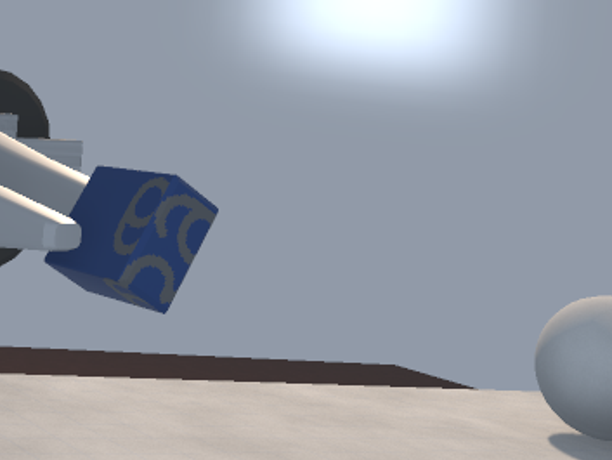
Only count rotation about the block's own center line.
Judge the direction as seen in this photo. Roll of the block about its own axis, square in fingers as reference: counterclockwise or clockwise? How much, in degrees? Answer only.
31° clockwise
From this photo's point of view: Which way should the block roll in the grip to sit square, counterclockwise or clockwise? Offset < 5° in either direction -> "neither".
counterclockwise
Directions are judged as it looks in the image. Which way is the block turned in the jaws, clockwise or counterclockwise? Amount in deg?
31° clockwise
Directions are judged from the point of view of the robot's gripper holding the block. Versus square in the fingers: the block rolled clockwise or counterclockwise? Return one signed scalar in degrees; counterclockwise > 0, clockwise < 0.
+31
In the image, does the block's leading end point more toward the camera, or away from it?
toward
